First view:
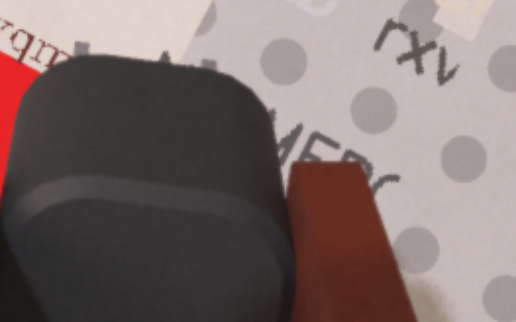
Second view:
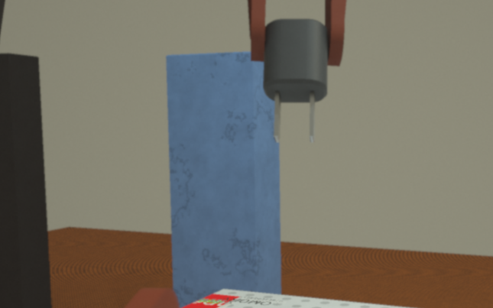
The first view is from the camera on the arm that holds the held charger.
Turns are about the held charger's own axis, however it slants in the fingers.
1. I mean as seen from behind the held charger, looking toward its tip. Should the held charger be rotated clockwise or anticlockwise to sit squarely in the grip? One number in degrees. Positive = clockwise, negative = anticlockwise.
-8
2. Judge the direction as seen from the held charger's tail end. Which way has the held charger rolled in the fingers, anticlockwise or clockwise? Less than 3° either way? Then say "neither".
clockwise
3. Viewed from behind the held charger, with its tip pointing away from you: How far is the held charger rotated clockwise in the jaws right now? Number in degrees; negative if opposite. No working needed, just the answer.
8
